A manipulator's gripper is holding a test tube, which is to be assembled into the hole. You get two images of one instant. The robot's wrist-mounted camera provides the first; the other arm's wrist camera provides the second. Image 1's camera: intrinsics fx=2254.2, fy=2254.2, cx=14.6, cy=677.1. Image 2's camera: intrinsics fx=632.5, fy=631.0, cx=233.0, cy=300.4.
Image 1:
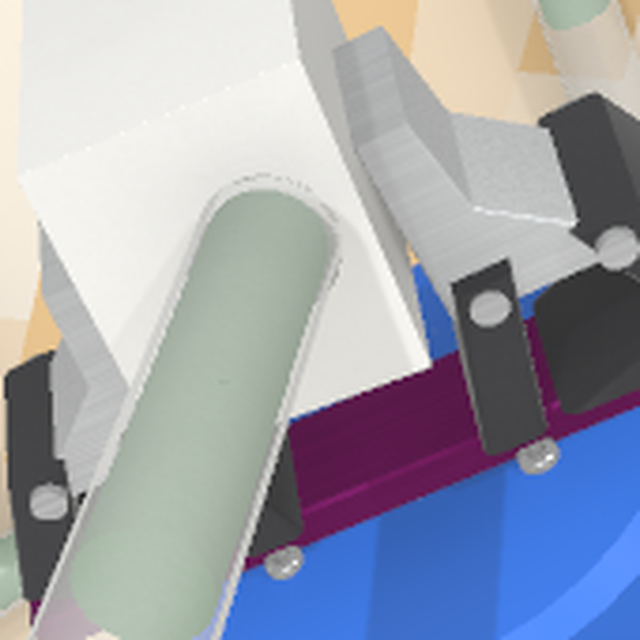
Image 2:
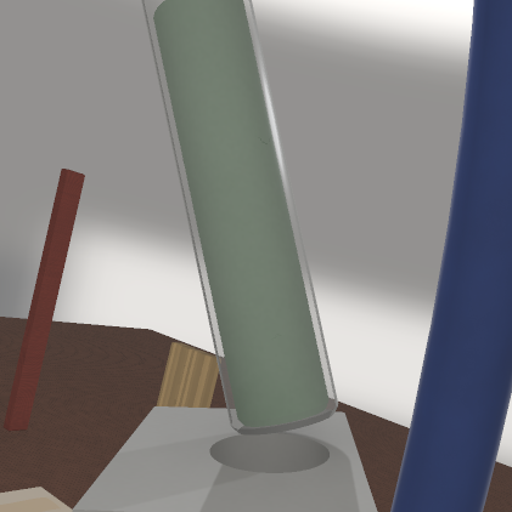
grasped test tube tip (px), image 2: (285, 421)
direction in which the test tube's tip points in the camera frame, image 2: [0.21, 0.98, -0.03]
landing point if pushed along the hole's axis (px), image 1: (269, 221)

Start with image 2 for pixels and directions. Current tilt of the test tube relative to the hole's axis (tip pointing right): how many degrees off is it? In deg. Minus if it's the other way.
13
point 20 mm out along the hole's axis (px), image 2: (271, 297)
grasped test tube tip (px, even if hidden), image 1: (270, 235)
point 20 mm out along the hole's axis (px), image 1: (278, 371)

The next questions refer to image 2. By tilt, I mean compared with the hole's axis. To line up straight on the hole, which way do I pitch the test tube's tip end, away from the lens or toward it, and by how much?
Away from the lens, 6°

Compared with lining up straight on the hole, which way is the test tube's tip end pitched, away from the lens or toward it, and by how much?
Toward the lens, 6°
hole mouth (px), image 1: (265, 261)

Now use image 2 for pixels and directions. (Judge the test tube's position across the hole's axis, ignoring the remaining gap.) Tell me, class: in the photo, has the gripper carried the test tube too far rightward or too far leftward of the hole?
It has carried it too far rightward.

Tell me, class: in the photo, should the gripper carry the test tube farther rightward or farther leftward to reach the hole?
It should carry it farther leftward.
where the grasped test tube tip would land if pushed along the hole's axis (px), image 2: (285, 441)

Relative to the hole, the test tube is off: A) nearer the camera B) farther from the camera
B
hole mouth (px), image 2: (269, 451)
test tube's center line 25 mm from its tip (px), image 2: (247, 241)
